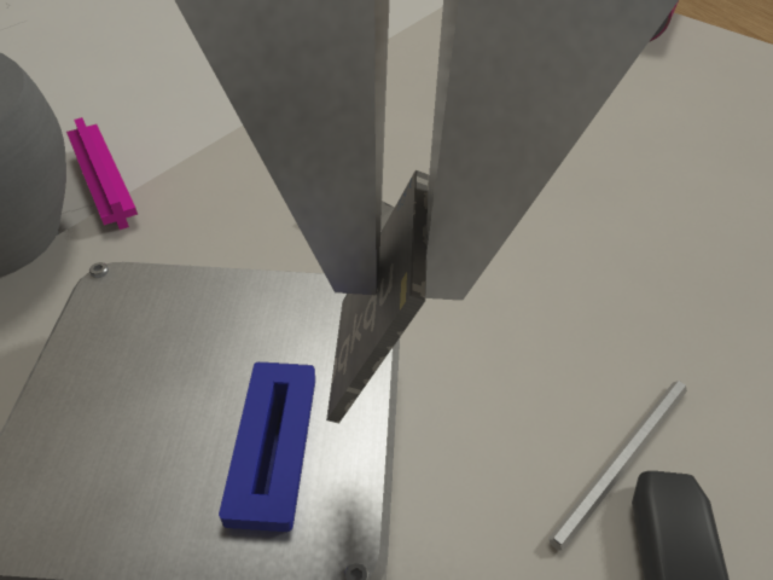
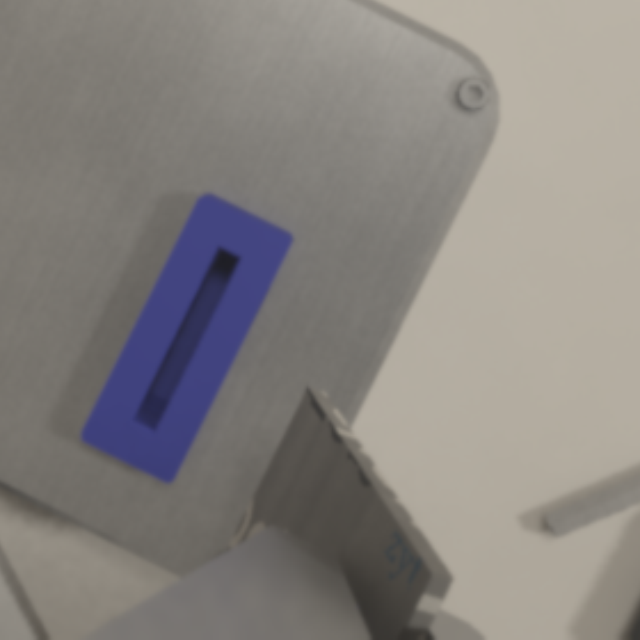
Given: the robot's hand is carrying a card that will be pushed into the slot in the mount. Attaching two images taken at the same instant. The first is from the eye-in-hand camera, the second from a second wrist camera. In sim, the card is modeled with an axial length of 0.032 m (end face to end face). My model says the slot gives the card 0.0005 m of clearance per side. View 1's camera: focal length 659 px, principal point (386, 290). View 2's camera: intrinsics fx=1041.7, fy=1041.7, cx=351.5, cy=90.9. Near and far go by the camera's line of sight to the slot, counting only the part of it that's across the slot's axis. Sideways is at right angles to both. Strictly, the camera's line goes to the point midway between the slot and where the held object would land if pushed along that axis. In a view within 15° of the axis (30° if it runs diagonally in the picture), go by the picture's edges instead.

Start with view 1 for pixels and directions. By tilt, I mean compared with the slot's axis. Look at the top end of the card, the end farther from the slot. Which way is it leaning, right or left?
Right
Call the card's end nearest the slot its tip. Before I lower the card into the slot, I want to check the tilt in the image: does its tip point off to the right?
No
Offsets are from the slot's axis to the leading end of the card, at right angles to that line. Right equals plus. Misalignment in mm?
14.1 mm
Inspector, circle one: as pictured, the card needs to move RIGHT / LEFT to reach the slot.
Left
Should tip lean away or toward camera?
toward
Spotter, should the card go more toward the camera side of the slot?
No
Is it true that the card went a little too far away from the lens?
No
